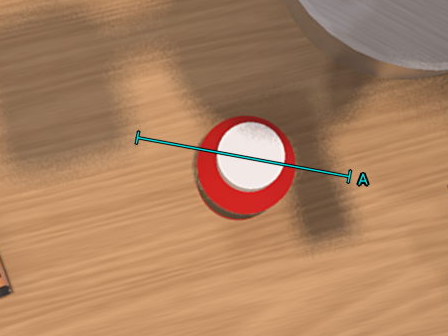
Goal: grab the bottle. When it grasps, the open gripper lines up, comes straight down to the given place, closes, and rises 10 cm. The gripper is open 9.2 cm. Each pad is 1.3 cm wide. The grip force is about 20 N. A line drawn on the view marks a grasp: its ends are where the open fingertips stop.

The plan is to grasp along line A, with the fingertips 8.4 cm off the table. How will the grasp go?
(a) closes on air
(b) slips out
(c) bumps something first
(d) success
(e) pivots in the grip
d
